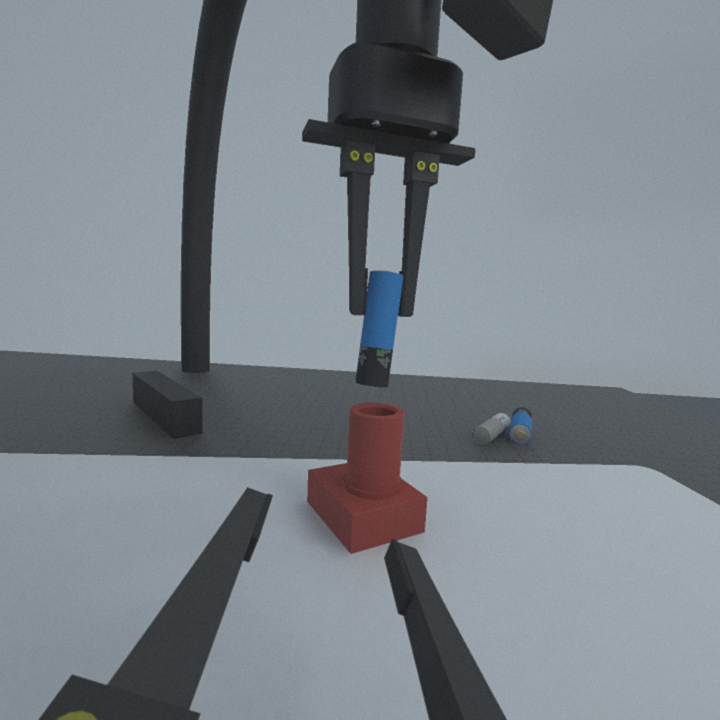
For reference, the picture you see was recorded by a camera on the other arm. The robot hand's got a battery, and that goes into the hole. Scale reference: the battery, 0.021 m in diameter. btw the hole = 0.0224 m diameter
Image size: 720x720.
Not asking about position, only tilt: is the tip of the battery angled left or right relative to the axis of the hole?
left
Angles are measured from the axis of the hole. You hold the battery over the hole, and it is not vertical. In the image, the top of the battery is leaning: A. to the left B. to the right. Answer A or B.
B
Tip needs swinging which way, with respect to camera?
Away from the camera.
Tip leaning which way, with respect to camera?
Toward the camera.
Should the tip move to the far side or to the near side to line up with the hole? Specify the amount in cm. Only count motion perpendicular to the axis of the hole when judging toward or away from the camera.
1.41 cm to the near side
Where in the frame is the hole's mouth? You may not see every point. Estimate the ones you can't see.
(376, 409)
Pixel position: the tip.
(371, 385)
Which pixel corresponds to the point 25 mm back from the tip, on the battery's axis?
(376, 345)
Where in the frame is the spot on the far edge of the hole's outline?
(377, 404)
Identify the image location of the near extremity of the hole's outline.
(376, 415)
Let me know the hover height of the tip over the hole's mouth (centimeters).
1.18
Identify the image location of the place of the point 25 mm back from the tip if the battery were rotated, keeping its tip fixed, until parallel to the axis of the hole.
(373, 345)
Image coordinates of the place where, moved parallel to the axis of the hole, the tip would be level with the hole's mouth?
(370, 403)
